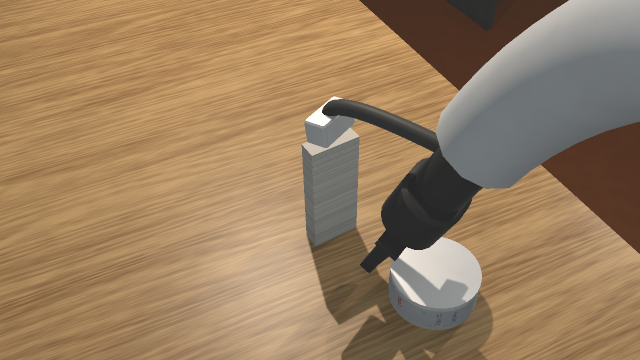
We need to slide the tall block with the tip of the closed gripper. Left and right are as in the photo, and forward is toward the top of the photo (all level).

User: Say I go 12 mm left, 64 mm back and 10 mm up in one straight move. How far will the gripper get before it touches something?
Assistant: All the way
